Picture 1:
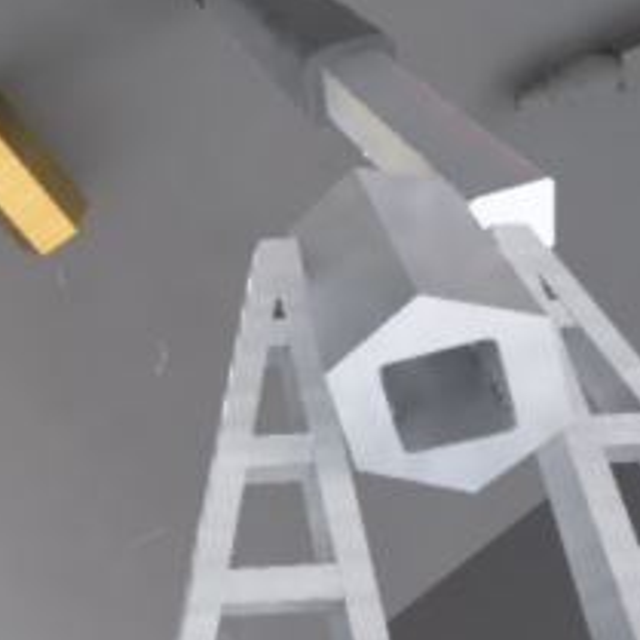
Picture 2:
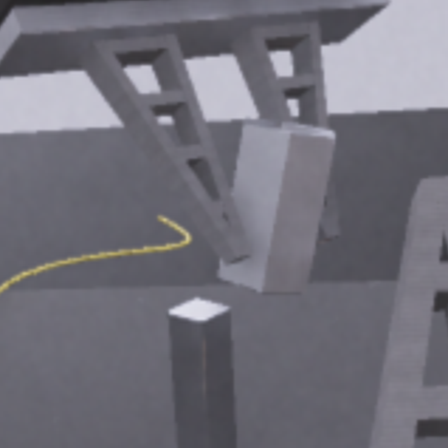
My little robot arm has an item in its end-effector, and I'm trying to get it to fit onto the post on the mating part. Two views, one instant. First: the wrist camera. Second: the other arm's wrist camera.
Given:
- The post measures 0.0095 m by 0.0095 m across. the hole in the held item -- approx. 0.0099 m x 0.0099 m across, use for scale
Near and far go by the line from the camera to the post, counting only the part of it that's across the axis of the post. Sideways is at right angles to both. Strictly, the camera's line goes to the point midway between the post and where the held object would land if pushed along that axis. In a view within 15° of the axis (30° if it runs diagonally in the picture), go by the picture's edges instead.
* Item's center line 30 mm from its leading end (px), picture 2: (286, 141)
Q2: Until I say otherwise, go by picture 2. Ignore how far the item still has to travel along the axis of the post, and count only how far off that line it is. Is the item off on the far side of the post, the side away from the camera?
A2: Yes
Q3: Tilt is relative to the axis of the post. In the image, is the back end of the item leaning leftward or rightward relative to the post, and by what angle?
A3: Rightward, 12°
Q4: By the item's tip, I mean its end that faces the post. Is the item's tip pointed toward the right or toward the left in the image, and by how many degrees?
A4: Toward the left, 12°
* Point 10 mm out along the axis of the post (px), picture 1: (558, 264)
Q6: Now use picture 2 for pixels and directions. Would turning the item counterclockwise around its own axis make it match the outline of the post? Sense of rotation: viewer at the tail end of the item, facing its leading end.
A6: No
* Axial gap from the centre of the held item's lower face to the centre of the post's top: 2.3 mm
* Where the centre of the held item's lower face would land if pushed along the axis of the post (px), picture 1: (370, 237)
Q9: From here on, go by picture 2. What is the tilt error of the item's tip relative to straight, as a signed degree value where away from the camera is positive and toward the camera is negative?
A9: -4°
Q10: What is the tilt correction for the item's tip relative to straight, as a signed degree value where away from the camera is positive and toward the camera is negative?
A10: +4°
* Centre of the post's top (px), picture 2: (198, 309)
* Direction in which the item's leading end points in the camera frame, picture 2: [-0.13, 0.96, 0.23]
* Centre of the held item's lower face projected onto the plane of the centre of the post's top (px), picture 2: (261, 290)
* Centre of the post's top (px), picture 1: (512, 223)
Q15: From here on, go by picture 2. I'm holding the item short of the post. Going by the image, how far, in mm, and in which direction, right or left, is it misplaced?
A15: 13.3 mm, right
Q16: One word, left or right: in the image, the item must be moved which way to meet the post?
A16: left
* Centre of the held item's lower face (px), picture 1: (377, 246)
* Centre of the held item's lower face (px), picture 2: (261, 279)
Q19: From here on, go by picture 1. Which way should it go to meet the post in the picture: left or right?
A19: Right
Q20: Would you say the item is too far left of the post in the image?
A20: Yes
